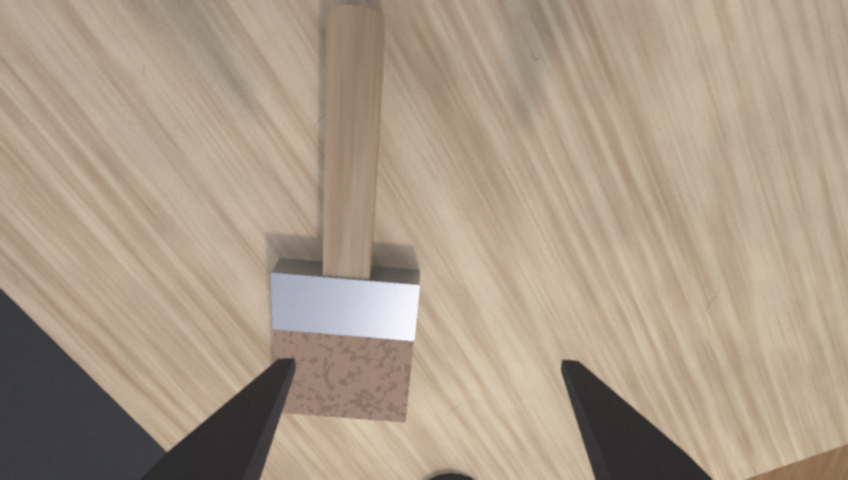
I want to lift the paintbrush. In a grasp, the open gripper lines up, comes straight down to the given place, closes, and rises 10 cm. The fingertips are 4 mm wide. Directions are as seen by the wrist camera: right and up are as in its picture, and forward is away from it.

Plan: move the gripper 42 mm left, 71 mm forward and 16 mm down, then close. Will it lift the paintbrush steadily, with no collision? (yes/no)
yes

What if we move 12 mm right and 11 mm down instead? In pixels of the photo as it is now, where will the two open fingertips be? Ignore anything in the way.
(336, 399) and (602, 401)

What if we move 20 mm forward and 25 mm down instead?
(310, 421) and (545, 422)

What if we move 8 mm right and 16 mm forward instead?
(330, 351) and (570, 352)

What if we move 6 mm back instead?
(290, 367) and (566, 369)
